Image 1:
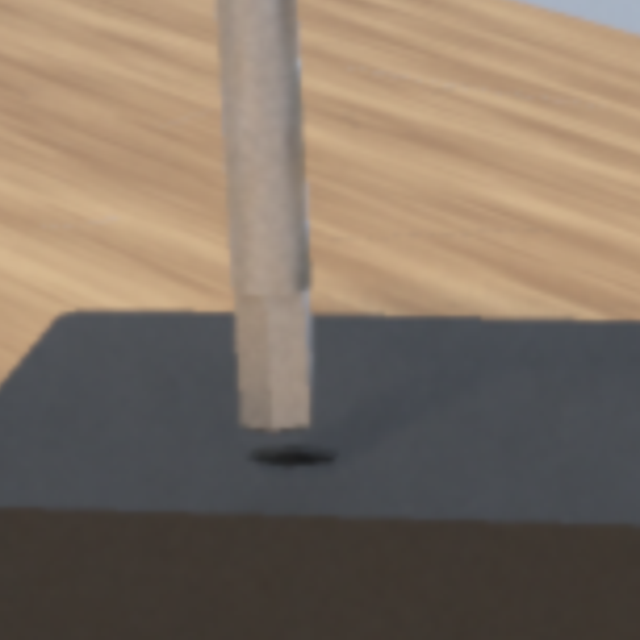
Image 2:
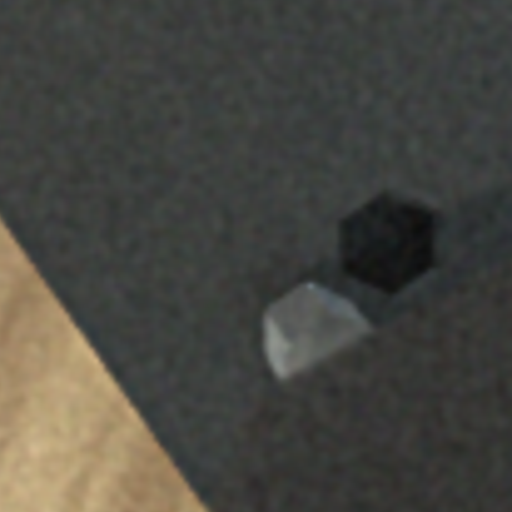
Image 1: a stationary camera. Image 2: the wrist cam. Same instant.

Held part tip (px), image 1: [278, 425]
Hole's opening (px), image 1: [292, 455]
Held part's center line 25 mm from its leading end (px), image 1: [260, 79]
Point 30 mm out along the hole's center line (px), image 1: [289, 46]
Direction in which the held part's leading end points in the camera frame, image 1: [0.06, 0.98, 0.17]
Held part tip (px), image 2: [307, 328]
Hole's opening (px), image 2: [391, 247]
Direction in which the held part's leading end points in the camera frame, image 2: [-0.26, -0.09, 0.96]
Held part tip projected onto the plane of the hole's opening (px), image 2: [296, 312]
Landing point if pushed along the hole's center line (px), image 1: [279, 477]

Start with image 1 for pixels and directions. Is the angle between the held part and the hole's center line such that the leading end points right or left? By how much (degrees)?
Right, 3 deg

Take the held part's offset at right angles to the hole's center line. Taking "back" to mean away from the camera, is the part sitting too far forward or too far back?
too far forward

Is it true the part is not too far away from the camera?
Yes

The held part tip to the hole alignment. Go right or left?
Right

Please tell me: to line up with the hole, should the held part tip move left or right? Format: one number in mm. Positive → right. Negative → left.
1.0
